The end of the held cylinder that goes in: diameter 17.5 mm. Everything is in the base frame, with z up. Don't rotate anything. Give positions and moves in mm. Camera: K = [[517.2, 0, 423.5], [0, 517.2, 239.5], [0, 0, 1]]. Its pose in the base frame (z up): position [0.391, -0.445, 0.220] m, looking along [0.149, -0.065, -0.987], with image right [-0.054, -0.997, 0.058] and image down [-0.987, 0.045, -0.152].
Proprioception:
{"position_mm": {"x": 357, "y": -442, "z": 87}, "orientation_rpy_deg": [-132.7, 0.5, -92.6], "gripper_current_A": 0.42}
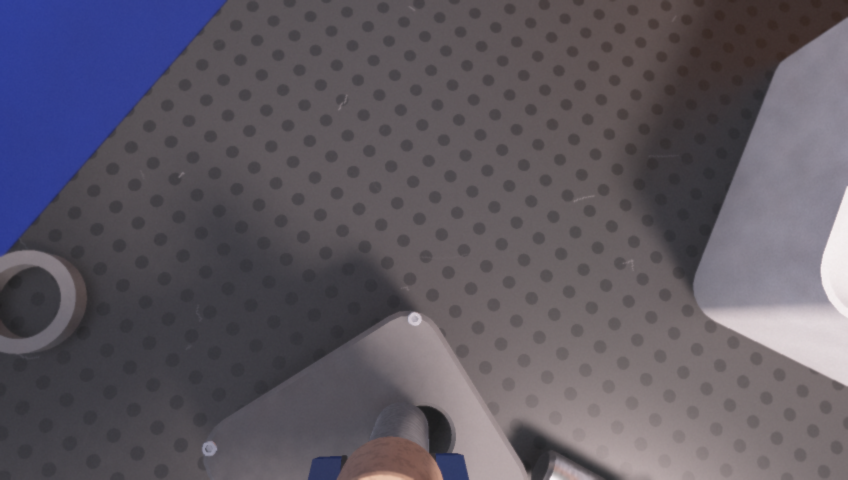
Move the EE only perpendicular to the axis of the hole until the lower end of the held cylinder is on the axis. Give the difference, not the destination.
{"x": -4, "y": -7, "z": 0}
